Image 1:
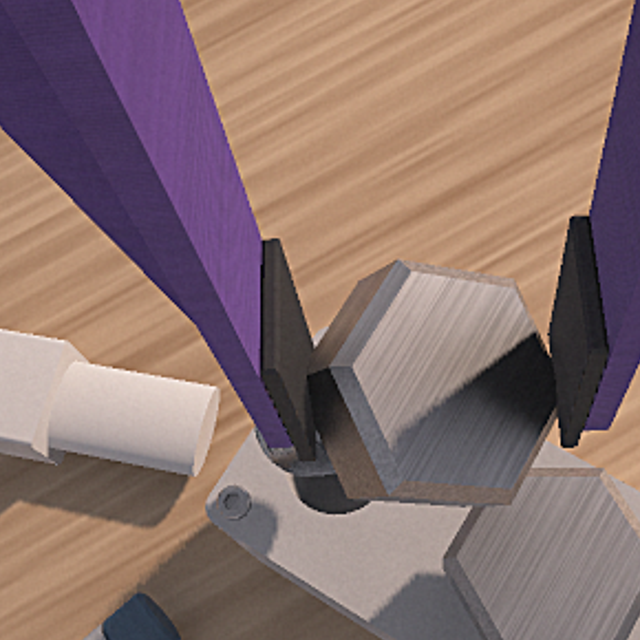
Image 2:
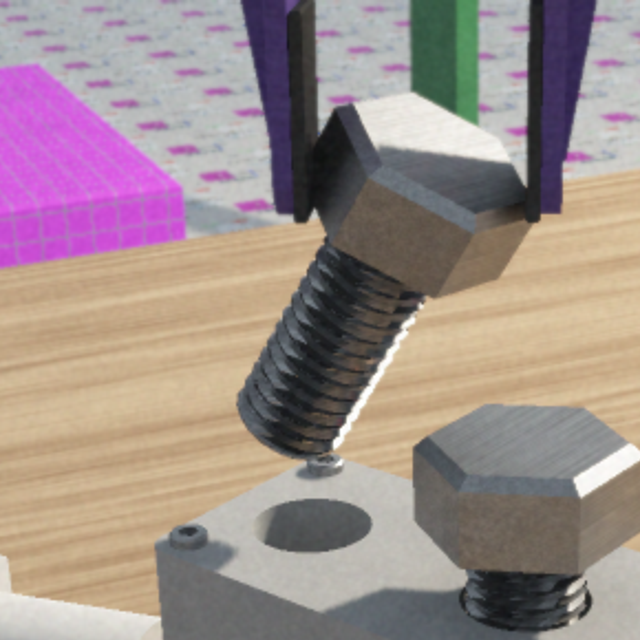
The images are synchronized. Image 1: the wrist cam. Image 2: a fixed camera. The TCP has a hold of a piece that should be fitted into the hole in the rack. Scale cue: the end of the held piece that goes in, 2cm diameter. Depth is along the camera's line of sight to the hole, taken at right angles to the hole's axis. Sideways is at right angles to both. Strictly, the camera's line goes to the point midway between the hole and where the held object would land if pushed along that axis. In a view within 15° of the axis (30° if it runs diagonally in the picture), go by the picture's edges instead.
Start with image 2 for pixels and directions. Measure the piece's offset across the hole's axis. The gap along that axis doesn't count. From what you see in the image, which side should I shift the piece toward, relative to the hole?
The right
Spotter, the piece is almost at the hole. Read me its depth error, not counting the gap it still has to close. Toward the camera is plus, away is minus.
-4 mm
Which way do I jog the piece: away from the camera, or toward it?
toward
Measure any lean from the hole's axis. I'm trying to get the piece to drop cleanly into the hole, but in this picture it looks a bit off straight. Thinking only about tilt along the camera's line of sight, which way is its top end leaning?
Toward the camera
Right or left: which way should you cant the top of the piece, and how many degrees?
Left, 27 degrees
